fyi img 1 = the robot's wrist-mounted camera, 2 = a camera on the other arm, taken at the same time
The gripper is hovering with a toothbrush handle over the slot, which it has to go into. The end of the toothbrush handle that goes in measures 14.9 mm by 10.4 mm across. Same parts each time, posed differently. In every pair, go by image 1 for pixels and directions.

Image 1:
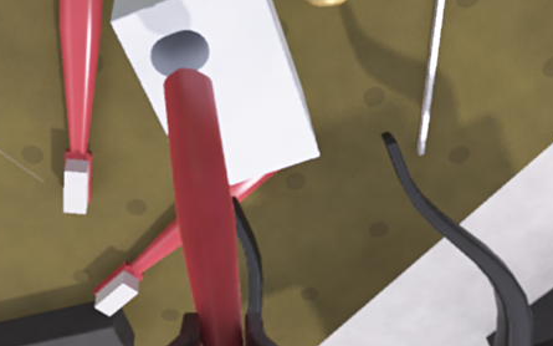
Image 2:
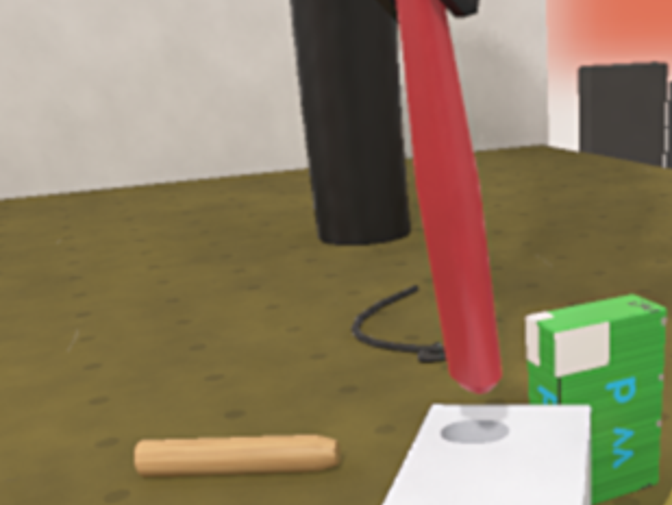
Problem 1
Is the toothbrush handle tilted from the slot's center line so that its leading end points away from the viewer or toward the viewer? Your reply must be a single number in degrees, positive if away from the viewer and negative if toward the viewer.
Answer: -14
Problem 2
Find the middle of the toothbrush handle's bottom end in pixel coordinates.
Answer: (186, 76)
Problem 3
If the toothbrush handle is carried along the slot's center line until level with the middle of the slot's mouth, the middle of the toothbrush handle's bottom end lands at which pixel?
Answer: (186, 54)

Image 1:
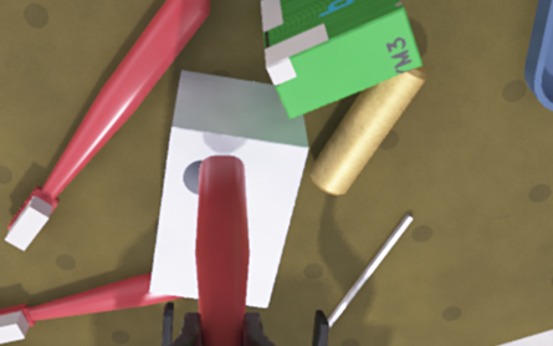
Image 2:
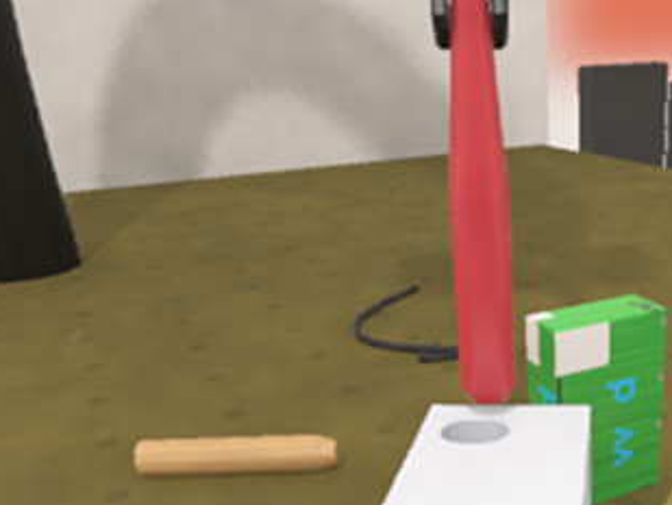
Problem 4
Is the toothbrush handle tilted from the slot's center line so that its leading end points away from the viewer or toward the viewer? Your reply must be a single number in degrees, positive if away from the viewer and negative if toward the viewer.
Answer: +3
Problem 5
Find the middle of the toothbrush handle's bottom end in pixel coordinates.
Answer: (222, 163)
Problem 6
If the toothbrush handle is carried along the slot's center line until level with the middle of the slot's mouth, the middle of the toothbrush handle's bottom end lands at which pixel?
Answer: (222, 156)

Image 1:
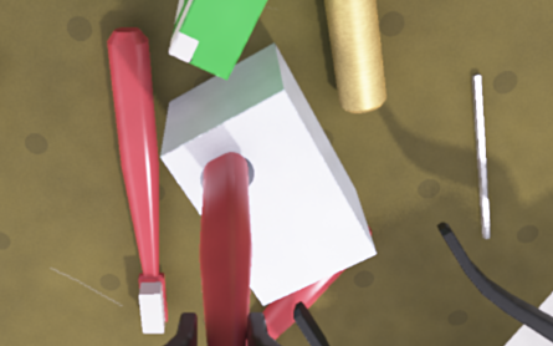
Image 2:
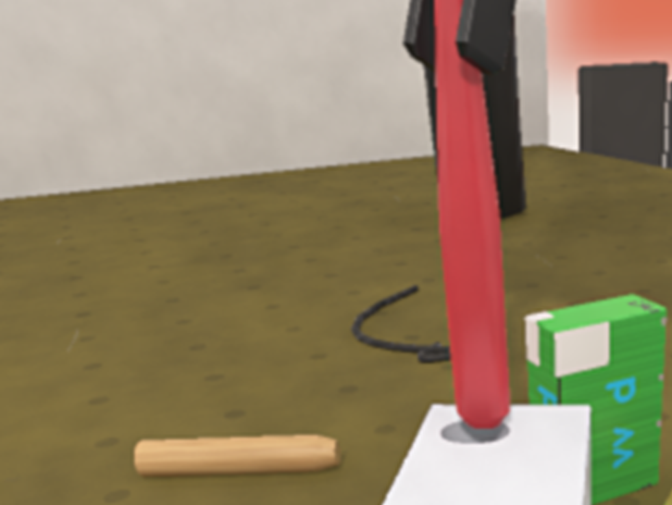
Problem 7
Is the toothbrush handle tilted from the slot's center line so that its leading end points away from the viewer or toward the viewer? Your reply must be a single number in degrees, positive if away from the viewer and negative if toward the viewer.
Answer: 0
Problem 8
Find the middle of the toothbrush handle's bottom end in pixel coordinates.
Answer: (225, 163)
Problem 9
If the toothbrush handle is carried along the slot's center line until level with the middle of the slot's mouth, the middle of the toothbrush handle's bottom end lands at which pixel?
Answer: (225, 163)
